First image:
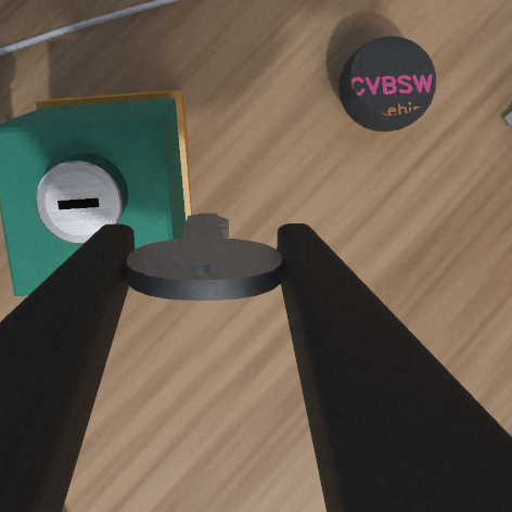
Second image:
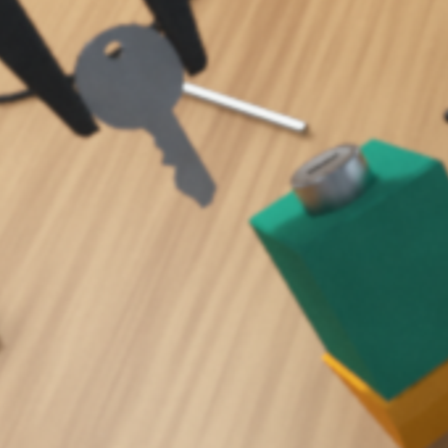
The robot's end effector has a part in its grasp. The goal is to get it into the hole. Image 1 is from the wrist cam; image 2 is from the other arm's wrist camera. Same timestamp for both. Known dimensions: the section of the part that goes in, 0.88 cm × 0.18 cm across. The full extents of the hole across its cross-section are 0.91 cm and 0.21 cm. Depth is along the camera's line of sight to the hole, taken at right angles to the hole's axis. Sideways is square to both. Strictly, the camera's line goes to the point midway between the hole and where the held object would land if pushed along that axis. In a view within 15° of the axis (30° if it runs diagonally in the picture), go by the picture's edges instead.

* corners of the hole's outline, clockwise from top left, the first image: [57, 200], [98, 197], [99, 207], [58, 209]
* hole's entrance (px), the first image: [78, 203]
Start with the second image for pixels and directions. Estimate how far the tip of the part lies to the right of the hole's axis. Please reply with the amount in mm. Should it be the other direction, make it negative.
-28.9
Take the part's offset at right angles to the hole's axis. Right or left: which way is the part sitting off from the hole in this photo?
left
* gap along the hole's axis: 6.0 mm
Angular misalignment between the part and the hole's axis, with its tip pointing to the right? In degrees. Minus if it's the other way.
-1
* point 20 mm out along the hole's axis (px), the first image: [53, 232]
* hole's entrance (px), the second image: [323, 163]
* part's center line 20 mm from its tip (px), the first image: [207, 240]
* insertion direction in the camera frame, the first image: [0.02, -0.25, 0.97]
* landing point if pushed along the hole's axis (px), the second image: [219, 226]
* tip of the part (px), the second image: [206, 205]
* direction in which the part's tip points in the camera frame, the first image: [0.03, -0.16, 0.99]
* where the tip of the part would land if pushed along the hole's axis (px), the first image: [209, 209]
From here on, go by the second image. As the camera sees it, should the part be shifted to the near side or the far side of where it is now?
the far side
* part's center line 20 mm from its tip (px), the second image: [164, 134]
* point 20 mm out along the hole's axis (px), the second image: [283, 92]
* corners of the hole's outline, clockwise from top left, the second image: [306, 173], [337, 153], [340, 154], [309, 174]
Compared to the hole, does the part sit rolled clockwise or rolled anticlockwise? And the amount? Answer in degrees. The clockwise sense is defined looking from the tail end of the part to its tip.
4° clockwise
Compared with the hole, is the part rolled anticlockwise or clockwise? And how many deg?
4° clockwise
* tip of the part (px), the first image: [209, 217]
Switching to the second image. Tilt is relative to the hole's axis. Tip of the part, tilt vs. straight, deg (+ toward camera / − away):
-5°
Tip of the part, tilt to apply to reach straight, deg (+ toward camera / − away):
5°
